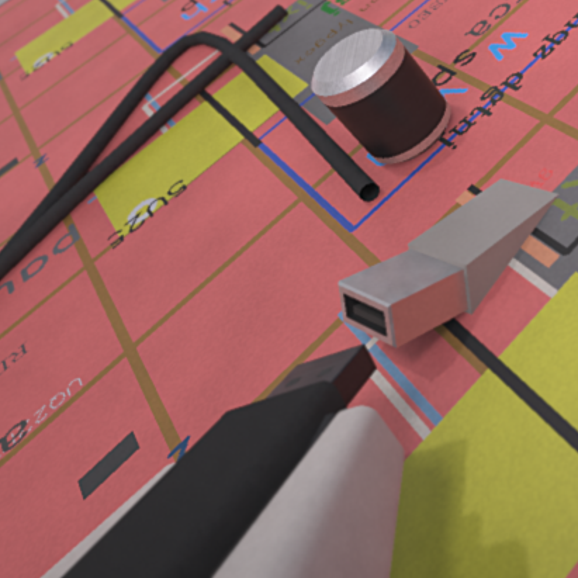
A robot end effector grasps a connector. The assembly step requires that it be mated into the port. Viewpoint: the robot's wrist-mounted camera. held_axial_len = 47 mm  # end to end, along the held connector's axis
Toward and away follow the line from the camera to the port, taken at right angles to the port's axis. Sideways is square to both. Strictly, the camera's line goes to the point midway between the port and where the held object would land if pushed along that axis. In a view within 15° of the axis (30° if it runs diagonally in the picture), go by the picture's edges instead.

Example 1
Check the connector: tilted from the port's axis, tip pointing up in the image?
Yes
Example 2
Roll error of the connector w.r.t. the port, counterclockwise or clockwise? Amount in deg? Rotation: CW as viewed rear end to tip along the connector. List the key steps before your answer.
Across its tip, its midline runs from (330, 353) to (343, 379)
Matched to the port, that would run from (335, 352) to (339, 379)
So it's rolled about 19° counterclockwise
So: Counterclockwise, 19 degrees
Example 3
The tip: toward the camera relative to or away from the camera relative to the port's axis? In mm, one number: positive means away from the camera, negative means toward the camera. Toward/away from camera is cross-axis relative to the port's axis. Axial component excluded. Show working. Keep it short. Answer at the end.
Tip at (337, 366), port at (364, 314)
Gap along the axis ≈ 12.7 mm
Pushed straight in, it lands at (411, 327)
Its miss has a component of 37.3 px toward the camera
Scale that way ≈ 3.04 px/mm
Offset = 37.3 / 3.04 = 12.3 mm
So: -12.3
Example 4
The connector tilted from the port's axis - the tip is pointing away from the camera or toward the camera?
Away
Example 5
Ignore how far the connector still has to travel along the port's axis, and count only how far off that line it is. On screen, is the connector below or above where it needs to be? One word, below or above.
below
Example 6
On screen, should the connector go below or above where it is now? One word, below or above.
above
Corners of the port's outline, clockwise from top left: (342, 292), (384, 311), (387, 337), (346, 317)
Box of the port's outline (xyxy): [342, 292, 387, 337]
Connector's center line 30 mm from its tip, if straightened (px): (104, 489)
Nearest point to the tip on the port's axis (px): (292, 350)
